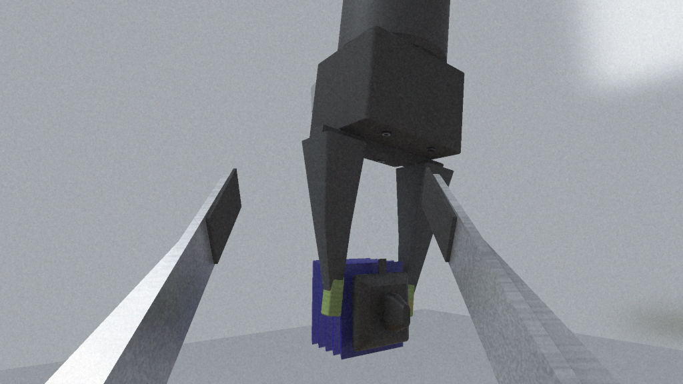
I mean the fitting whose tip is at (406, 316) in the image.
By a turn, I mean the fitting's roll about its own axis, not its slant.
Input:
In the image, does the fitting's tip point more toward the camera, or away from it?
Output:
Toward

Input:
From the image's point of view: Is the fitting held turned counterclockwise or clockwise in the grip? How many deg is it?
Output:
Counterclockwise, 6.8 deg

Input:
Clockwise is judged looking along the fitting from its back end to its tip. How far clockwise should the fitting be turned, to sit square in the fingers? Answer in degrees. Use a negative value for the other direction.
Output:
-6.8
